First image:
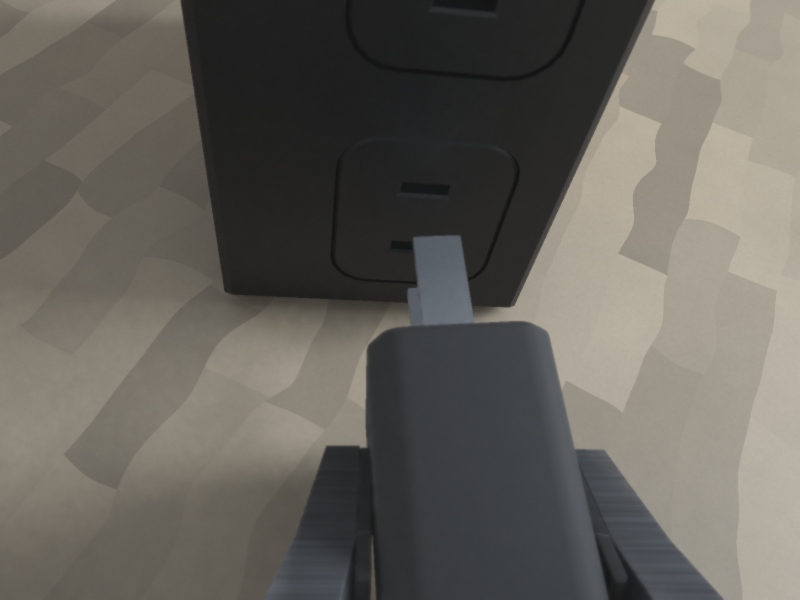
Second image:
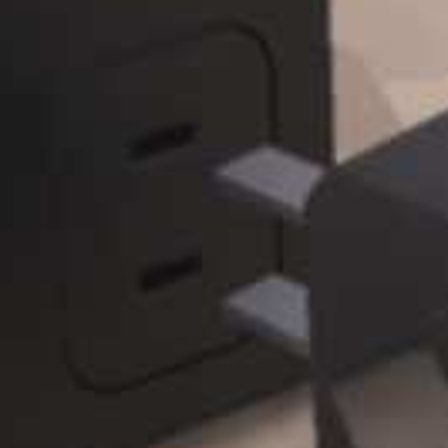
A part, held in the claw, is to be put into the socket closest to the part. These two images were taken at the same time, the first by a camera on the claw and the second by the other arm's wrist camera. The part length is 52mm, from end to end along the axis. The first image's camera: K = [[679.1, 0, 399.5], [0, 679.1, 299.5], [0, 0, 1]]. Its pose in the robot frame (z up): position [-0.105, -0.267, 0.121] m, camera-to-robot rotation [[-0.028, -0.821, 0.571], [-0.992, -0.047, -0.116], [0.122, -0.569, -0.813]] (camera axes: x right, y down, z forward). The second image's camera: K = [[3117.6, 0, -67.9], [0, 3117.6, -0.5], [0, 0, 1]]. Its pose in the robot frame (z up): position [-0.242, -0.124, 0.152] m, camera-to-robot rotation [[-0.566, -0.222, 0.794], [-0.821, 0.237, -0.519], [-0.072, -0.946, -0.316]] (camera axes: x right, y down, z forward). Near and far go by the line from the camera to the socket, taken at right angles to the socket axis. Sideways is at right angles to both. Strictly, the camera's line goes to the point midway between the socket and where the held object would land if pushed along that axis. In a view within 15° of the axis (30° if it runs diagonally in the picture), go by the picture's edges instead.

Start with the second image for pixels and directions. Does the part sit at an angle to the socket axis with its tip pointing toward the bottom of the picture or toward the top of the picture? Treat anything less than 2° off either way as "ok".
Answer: ok
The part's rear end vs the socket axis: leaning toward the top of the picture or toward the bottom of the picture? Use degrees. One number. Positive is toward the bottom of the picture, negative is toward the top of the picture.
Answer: +1
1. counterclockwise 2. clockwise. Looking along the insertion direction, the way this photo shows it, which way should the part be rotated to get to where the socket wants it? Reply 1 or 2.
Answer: 2
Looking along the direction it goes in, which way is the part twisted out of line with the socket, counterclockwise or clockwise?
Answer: It's twisted 4° counterclockwise out of line.
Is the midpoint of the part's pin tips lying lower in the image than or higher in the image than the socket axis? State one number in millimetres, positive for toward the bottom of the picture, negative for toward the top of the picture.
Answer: -0.8
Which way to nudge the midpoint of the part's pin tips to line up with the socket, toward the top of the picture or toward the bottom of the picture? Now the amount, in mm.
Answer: 0.8 mm down
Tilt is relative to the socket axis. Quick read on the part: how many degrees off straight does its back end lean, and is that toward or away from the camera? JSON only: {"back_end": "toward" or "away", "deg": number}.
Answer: {"back_end": "away", "deg": 5}
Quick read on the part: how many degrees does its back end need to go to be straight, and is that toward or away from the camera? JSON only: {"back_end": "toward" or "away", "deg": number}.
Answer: {"back_end": "toward", "deg": 5}
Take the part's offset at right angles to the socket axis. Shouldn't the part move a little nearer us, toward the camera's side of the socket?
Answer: Yes
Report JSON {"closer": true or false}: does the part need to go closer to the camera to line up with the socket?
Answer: {"closer": true}
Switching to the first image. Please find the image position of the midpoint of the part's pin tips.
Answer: (431, 264)
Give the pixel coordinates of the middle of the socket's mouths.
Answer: (418, 220)
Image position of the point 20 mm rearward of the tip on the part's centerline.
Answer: (448, 394)
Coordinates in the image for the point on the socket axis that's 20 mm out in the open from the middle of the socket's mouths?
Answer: (425, 335)
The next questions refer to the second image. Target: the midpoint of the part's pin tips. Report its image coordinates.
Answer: (242, 230)
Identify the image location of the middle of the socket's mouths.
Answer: (169, 209)
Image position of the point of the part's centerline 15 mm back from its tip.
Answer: (366, 286)
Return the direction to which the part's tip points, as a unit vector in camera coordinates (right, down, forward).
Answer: [-0.62, -0.26, 0.74]
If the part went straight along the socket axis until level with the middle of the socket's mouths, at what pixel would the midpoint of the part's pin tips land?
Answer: (183, 204)
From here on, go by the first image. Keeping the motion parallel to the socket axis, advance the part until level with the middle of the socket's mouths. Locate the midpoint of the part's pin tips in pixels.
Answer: (428, 221)
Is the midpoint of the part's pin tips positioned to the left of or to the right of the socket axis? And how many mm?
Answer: 1.5 mm right
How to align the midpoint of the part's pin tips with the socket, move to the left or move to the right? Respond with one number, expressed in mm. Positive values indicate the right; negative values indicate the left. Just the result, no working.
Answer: -1.5
